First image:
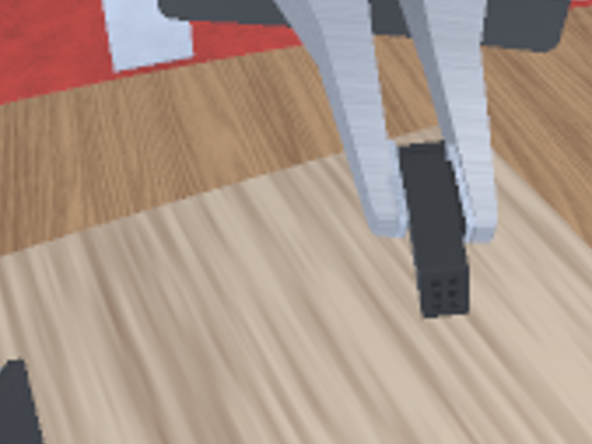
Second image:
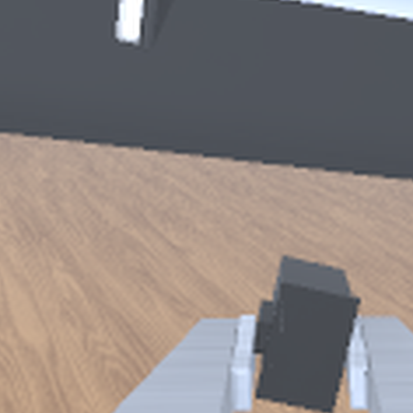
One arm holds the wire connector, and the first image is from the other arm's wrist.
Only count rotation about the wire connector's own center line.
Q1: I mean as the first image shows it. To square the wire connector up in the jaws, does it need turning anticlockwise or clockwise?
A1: clockwise
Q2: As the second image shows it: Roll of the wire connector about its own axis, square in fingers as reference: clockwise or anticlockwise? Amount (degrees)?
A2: clockwise, 14°
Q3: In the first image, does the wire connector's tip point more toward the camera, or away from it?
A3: toward
